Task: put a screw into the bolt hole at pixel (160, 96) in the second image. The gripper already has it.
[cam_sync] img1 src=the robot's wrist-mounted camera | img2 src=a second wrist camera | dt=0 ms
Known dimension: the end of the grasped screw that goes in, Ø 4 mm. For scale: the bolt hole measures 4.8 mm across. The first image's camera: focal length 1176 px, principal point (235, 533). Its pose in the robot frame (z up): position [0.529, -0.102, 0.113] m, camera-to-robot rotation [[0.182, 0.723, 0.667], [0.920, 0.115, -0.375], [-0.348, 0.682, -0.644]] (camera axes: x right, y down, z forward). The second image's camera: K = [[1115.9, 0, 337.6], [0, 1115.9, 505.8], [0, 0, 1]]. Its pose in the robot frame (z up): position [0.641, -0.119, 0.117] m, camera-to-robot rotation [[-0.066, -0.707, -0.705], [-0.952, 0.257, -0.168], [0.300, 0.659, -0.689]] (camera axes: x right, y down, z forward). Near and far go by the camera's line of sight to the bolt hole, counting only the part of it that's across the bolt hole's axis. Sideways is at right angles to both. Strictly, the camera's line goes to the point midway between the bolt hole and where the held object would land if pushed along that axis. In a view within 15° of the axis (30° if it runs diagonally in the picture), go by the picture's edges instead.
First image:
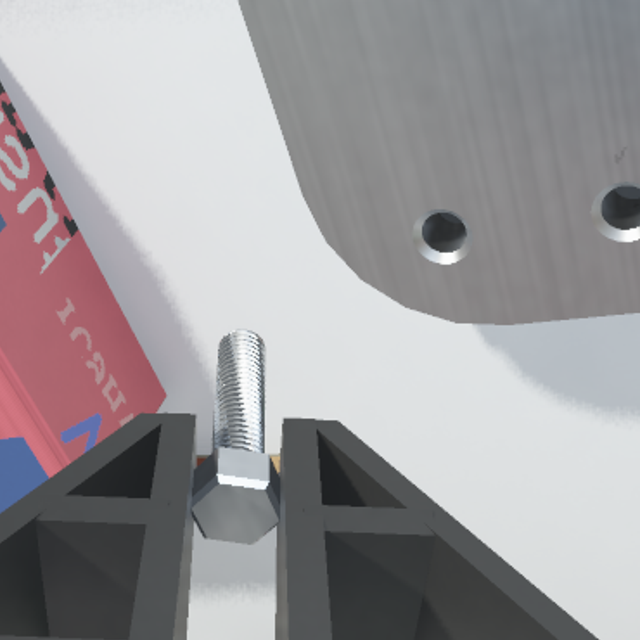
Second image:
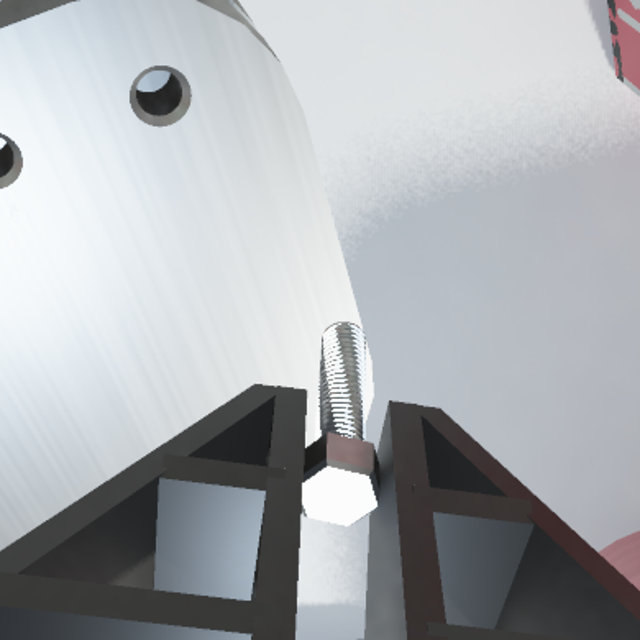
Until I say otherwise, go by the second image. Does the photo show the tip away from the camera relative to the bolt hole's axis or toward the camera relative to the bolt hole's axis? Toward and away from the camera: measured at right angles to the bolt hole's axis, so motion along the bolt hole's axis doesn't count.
away
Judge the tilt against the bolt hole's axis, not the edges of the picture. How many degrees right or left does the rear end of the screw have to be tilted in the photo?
17.8° right.
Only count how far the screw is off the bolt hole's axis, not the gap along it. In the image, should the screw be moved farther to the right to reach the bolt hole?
No
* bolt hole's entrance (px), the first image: (442, 236)
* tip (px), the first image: (242, 348)
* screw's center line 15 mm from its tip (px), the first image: (237, 466)
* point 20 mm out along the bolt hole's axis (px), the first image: (391, 348)
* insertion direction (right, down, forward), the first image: [0.35, -0.68, 0.64]
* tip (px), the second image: (343, 338)
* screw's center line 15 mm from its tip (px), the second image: (339, 451)
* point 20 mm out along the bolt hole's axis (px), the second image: (203, 187)
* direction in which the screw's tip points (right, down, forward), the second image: [0.03, -0.69, 0.72]
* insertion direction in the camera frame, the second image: [-0.30, -0.66, 0.69]
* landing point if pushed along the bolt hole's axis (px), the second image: (248, 164)
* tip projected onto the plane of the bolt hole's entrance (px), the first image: (357, 153)
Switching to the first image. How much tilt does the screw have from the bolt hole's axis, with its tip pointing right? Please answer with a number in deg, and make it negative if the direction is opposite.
-16.9
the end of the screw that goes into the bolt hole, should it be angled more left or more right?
right
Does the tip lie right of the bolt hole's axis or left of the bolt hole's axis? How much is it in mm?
12 mm left
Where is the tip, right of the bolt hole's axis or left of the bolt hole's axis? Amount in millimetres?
12 mm left
